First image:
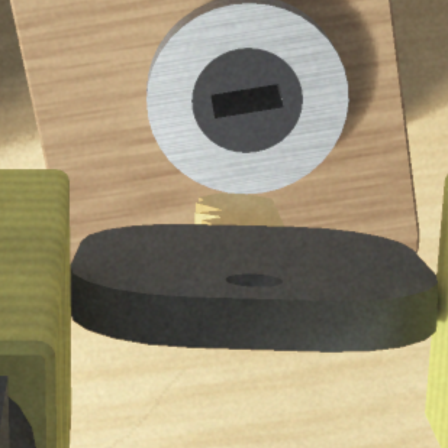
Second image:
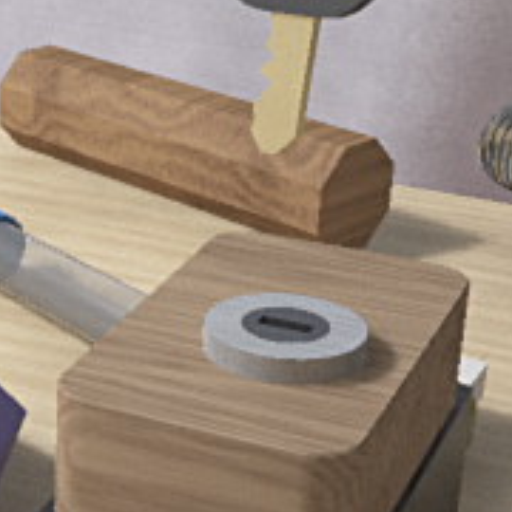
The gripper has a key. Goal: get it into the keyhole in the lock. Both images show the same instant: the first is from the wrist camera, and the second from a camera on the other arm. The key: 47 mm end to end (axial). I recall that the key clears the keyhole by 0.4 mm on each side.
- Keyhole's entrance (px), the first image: (247, 101)
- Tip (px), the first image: (231, 204)
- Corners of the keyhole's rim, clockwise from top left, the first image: (210, 94), (280, 83), (283, 107), (214, 118)
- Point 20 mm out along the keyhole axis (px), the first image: (259, 156)
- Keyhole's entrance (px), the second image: (285, 324)
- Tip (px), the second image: (271, 153)
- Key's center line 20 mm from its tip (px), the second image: (292, 21)
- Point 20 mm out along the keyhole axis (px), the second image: (295, 206)
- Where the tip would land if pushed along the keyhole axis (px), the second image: (258, 323)
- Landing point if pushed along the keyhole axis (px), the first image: (218, 118)
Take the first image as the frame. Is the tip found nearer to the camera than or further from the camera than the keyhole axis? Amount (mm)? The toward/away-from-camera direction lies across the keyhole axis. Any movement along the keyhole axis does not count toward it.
Further, 2 mm
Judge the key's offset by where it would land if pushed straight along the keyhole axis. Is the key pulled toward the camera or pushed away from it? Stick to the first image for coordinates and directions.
pushed
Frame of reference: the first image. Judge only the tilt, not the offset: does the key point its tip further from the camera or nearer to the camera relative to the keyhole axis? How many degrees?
Further, 13 degrees
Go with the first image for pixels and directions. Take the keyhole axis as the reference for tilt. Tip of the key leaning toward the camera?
No
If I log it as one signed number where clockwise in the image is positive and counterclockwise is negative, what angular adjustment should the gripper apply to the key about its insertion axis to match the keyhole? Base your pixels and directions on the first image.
-11°
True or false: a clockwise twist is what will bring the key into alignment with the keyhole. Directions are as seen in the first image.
False
